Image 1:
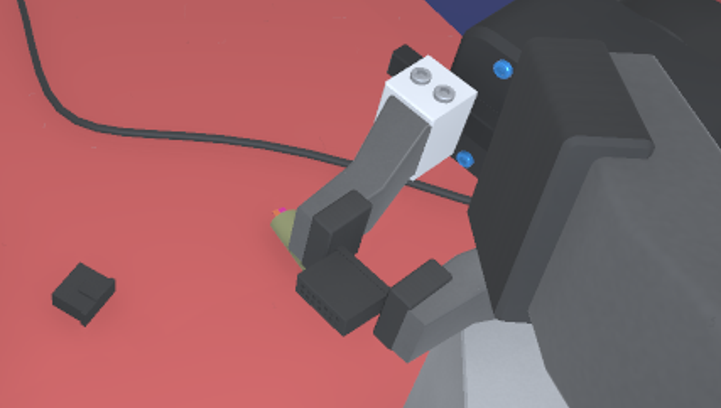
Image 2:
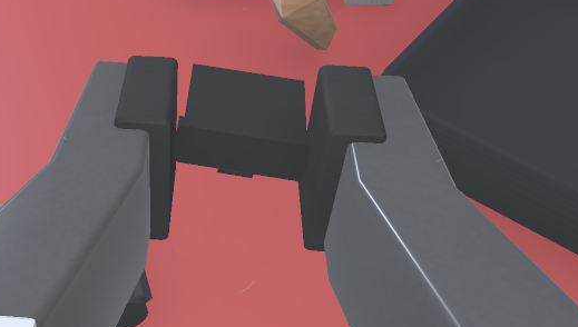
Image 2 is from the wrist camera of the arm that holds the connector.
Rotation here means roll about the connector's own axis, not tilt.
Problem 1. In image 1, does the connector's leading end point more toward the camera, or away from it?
toward
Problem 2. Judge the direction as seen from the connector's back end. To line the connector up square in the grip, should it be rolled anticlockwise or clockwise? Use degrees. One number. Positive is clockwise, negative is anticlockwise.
-6
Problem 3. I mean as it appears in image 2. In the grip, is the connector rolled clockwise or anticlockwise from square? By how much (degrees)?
6 deg clockwise
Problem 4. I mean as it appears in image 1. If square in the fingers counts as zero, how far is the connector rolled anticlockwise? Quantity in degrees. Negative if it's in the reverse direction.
6
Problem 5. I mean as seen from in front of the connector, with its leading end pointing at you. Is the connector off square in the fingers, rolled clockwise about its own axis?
no
